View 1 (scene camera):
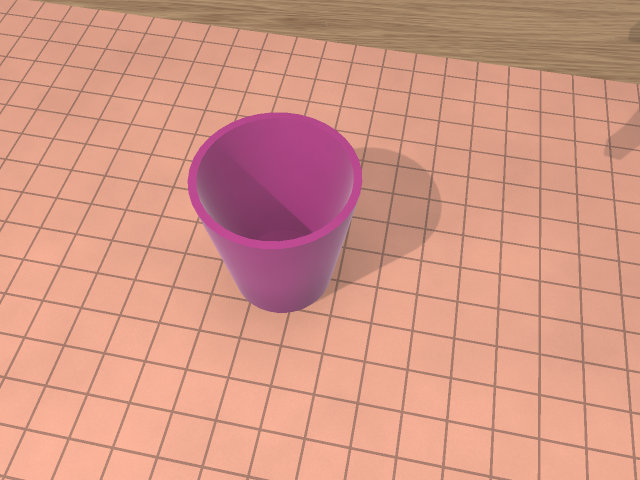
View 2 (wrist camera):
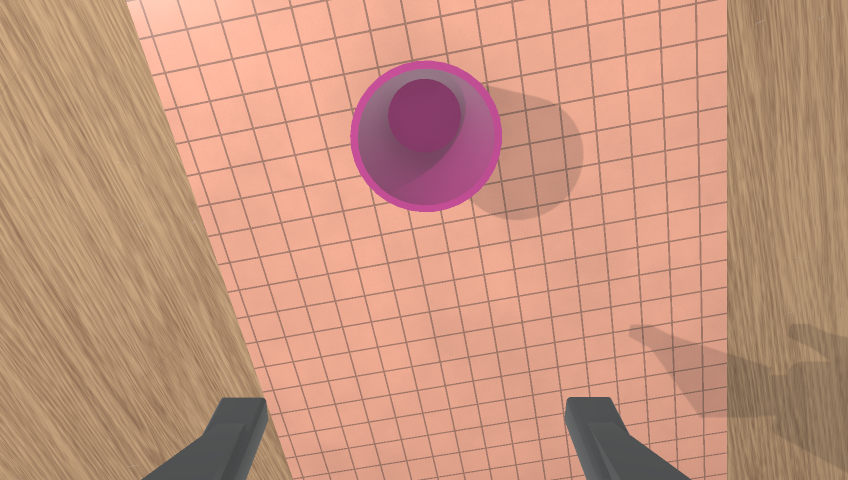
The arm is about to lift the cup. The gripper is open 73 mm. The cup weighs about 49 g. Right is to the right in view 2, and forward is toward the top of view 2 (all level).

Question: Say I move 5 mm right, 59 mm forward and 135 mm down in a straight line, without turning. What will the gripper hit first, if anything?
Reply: Nothing
